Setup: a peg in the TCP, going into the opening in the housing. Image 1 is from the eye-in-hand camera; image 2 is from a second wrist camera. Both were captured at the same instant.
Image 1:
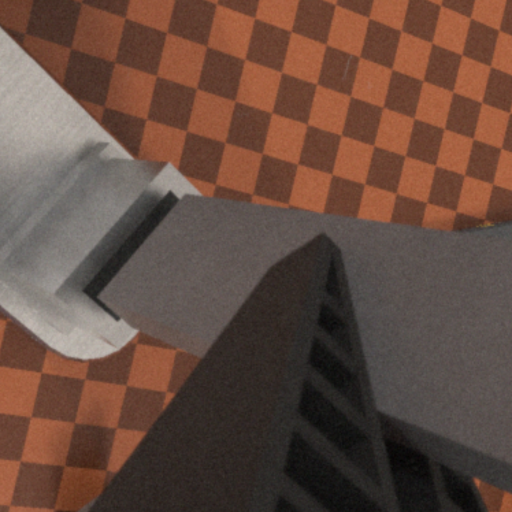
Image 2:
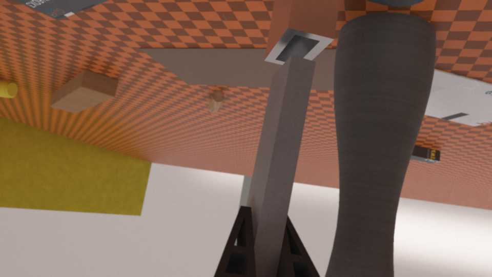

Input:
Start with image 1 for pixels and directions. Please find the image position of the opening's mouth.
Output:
(144, 255)
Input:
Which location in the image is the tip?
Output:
(158, 260)
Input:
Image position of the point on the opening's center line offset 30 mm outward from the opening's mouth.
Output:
(222, 278)
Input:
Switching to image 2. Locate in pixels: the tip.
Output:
(292, 69)
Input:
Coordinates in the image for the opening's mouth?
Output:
(295, 51)
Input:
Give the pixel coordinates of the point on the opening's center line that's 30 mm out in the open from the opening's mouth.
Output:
(281, 143)
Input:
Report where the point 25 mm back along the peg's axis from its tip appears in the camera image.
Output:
(277, 146)
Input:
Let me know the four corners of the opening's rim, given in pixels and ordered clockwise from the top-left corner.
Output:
(295, 34), (320, 40), (296, 64), (275, 59)
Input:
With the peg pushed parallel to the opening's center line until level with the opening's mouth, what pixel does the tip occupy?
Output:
(295, 50)
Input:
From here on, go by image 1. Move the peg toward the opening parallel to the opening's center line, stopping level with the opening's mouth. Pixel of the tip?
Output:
(144, 256)
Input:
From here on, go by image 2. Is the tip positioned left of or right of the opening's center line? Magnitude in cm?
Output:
0.01 cm left
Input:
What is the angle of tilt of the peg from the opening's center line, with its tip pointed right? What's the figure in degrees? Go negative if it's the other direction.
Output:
2
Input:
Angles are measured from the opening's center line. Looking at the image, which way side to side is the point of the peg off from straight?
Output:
Right
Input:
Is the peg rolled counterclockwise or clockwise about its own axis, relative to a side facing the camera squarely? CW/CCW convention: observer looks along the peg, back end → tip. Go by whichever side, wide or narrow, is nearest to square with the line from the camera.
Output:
Clockwise
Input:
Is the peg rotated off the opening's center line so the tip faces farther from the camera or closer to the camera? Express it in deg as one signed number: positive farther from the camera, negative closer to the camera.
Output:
-1
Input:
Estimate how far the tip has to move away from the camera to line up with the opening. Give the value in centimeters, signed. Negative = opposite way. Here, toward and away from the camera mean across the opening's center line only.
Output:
0.00
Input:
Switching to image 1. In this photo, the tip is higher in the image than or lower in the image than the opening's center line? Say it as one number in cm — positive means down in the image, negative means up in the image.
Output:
0.00
